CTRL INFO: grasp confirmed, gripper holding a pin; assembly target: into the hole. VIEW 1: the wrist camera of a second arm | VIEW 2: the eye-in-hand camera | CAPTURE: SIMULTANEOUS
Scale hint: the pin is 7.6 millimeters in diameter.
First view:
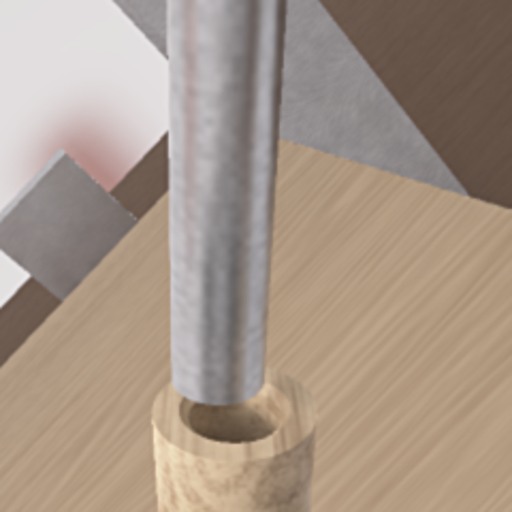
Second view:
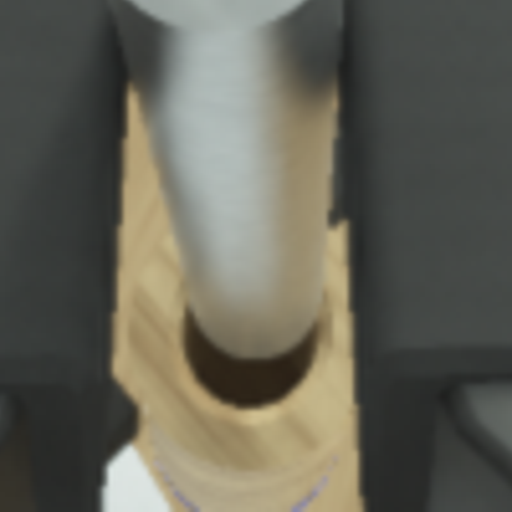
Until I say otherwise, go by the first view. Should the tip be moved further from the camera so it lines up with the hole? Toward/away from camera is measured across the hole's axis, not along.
yes

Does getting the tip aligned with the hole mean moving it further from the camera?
yes
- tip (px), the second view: [256, 282]
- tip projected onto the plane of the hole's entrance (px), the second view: [255, 295]
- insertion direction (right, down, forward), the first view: [0.00, 0.87, 0.49]
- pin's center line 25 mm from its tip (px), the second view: [247, 188]
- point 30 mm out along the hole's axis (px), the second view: [255, 213]
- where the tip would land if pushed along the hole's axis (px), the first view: [218, 415]

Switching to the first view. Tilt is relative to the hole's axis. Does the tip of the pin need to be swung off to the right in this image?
Yes.
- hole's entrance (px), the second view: [250, 328]
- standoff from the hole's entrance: 3.8 mm
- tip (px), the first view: [218, 377]
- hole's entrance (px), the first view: [234, 408]
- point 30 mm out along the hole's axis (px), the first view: [235, 40]
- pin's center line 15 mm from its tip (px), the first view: [222, 204]

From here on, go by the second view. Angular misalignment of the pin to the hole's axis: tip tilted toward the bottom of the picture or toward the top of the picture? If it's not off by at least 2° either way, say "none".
none

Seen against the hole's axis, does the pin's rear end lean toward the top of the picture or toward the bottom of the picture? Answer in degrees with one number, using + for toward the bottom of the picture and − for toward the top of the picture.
1
